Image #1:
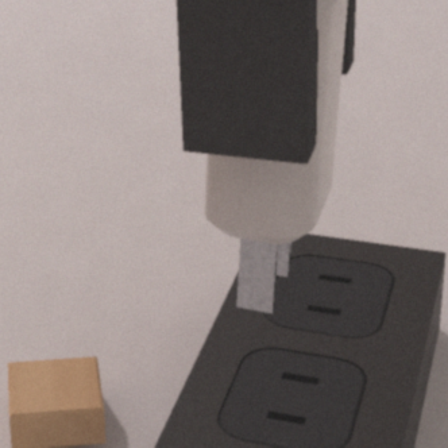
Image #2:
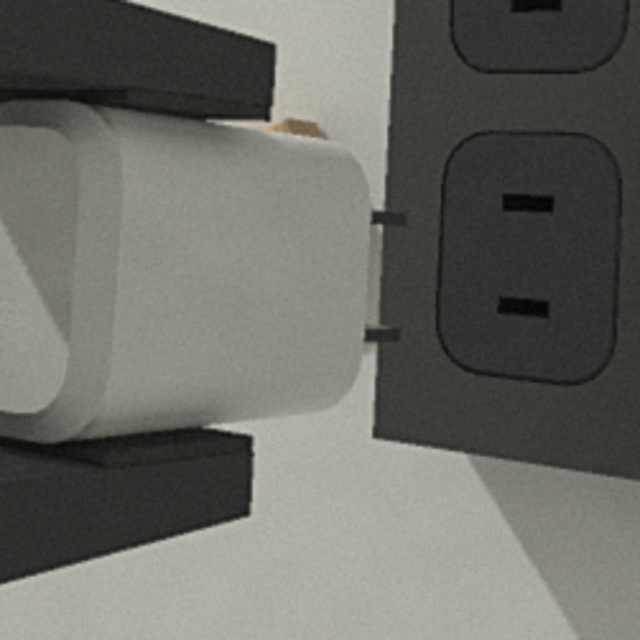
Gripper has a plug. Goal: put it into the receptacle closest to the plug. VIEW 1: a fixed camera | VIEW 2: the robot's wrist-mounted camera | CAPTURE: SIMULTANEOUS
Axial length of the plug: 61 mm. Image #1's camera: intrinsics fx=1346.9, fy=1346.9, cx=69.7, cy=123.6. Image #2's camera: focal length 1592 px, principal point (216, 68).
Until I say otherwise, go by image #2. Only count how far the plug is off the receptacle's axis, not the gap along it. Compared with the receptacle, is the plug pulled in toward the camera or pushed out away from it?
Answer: Pushed out
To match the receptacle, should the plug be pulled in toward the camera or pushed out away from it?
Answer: Pulled in
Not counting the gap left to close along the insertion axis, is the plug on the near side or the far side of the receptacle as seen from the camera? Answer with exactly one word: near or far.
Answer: far
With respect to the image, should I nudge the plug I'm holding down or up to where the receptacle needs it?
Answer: up
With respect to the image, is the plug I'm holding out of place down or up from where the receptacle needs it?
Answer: down
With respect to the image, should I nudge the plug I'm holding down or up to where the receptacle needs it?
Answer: up
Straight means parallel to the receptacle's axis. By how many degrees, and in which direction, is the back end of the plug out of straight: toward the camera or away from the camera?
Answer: 2°, toward the camera
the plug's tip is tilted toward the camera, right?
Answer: no
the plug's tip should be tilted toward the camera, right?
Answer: yes
